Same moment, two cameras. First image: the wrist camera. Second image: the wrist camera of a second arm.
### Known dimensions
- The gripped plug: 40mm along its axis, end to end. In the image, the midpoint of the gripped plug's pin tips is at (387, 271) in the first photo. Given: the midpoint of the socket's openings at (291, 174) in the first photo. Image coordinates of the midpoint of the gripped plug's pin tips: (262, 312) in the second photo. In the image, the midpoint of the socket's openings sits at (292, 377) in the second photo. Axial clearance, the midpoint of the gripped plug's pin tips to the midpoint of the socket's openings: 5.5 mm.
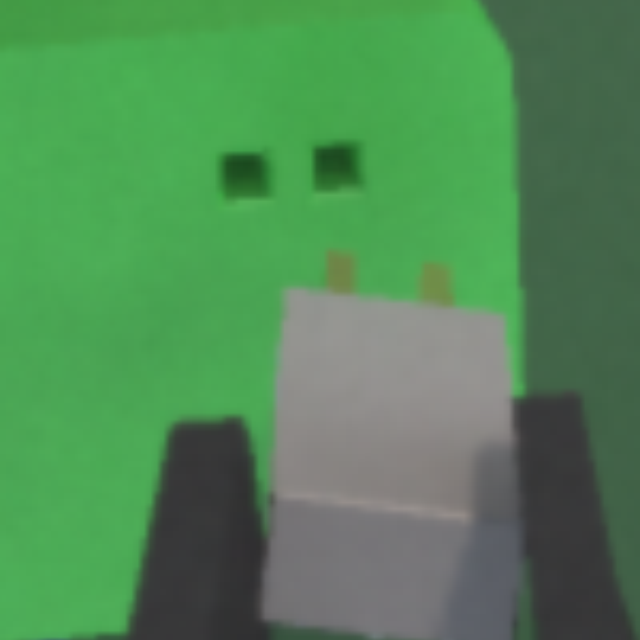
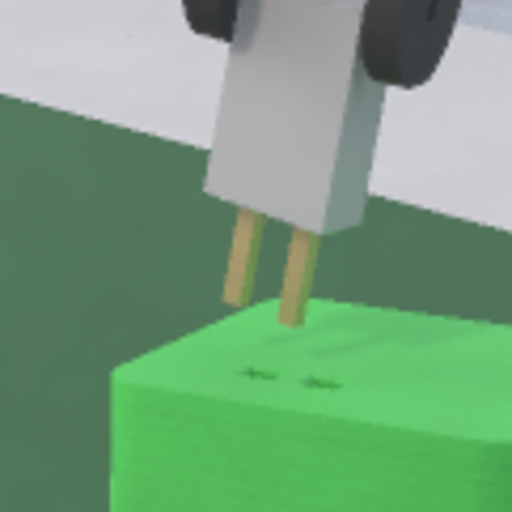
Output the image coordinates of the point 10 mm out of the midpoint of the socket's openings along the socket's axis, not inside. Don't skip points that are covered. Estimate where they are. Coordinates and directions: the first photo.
(309, 229)

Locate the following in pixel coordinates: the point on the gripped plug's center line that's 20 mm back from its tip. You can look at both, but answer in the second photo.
(291, 153)

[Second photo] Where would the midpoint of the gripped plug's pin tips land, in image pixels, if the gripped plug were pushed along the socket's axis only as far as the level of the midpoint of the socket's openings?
(262, 357)

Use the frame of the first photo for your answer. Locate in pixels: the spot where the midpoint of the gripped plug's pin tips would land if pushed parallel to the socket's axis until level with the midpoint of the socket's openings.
(375, 240)

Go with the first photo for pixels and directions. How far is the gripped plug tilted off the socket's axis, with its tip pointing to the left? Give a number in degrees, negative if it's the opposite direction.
-10

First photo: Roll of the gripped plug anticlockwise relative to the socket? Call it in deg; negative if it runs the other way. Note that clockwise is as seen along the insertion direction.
-8

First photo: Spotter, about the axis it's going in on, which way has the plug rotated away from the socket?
Clockwise

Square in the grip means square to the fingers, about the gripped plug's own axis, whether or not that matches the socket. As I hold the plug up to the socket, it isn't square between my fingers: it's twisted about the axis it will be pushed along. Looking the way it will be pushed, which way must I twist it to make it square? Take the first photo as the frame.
Counterclockwise

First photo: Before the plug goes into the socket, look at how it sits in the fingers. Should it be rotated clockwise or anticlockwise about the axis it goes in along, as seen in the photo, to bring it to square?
It should be rotated anticlockwise.

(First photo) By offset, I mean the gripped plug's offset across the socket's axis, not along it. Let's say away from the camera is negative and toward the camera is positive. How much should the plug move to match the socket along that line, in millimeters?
+8.2 mm

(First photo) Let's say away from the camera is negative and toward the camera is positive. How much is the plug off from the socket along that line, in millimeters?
-8.2 mm

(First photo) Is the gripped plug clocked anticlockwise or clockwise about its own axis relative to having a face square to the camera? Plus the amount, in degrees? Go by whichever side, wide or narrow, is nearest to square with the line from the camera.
7 degrees clockwise
